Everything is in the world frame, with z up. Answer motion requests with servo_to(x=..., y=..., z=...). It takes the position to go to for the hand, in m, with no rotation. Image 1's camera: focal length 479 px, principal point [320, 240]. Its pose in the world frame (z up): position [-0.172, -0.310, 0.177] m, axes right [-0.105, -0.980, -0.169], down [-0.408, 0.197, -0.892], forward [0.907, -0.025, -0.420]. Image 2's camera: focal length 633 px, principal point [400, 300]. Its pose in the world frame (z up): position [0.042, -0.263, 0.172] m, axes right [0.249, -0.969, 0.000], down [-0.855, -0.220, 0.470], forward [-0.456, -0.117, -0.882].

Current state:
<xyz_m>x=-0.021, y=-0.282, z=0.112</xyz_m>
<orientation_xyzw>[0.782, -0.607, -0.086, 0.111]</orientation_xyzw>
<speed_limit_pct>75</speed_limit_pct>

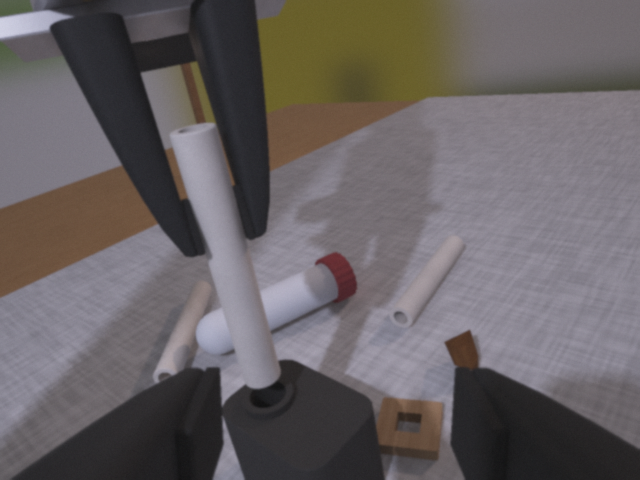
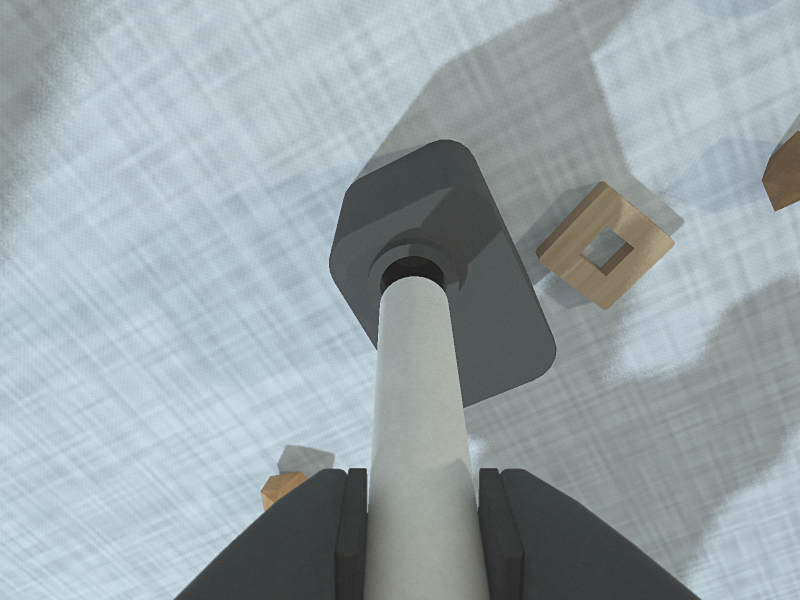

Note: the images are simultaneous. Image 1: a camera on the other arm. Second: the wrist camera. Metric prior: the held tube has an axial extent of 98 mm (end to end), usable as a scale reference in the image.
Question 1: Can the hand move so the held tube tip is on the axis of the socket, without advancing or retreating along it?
servo_to(x=-0.021, y=-0.282, z=0.112)
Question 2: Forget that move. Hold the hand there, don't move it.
servo_to(x=-0.021, y=-0.282, z=0.112)
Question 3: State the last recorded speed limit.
75%
